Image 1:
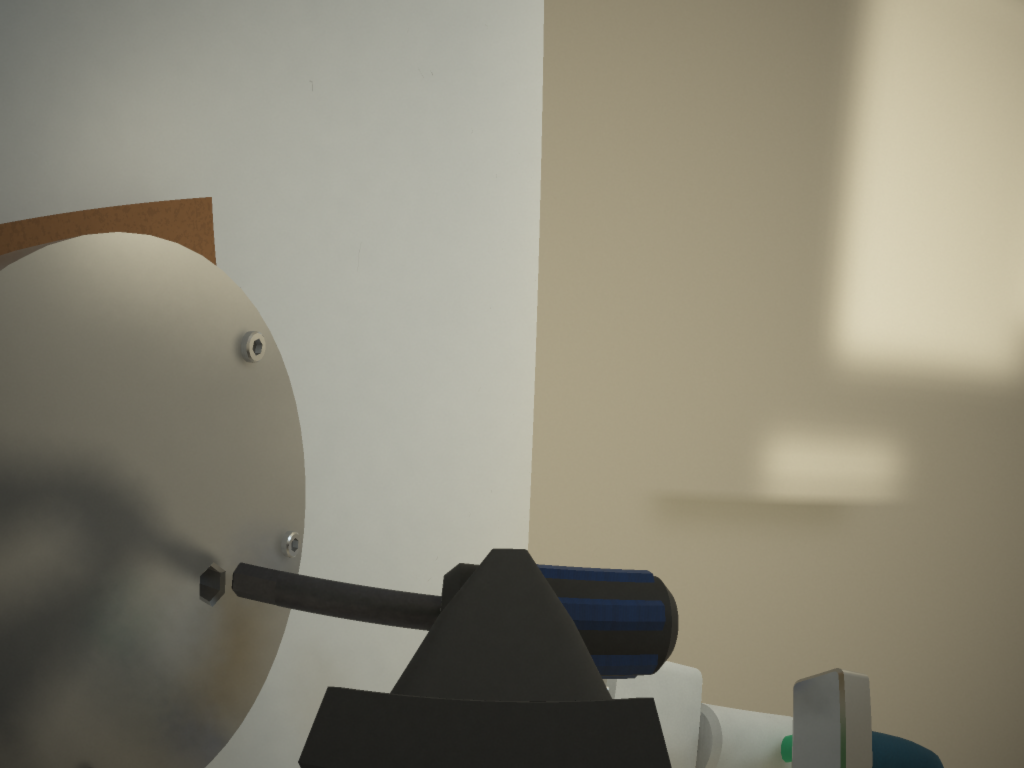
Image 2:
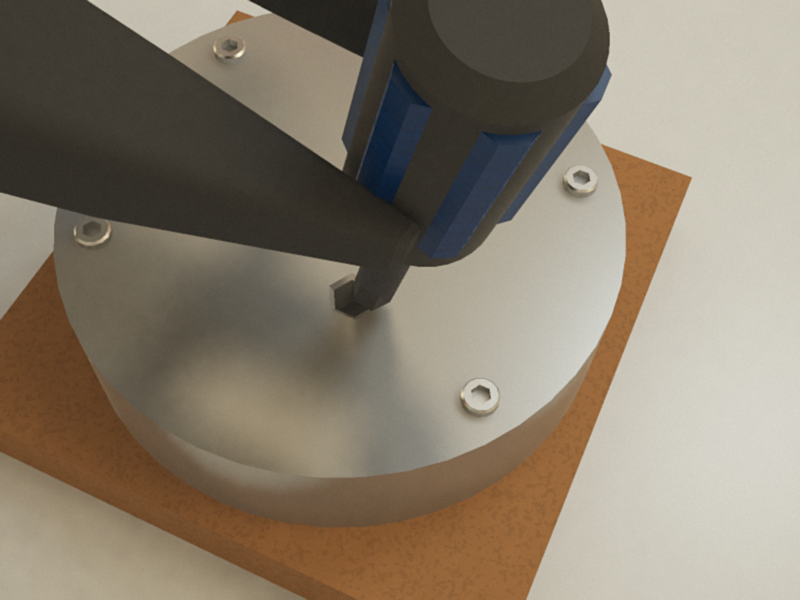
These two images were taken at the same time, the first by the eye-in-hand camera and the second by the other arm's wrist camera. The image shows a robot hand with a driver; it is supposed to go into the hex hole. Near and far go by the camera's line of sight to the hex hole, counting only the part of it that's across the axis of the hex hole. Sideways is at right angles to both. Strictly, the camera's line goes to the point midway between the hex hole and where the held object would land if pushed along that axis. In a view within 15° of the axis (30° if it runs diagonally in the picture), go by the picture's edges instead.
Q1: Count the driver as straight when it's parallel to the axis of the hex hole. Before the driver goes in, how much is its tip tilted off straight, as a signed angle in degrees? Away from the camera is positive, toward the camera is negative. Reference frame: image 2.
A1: +13.2°
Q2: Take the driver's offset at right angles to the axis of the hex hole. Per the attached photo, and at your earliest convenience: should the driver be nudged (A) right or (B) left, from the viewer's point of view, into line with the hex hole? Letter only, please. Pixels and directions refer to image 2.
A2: B
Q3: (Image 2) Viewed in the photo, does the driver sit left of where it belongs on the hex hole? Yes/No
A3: No
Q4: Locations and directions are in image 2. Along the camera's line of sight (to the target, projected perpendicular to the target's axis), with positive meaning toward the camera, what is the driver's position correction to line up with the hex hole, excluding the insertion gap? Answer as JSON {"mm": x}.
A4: {"mm": -1.6}
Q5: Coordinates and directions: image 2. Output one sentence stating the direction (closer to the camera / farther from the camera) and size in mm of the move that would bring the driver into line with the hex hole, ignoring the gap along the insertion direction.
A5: Move it 1.6 mm farther from the camera.
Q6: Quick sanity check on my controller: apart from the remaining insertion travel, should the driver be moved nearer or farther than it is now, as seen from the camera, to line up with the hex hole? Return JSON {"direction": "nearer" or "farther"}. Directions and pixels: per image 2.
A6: {"direction": "farther"}
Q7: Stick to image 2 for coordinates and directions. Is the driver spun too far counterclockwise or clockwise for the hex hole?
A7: Clockwise
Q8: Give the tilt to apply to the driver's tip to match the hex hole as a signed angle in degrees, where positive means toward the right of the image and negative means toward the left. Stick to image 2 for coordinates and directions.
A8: +7.8°
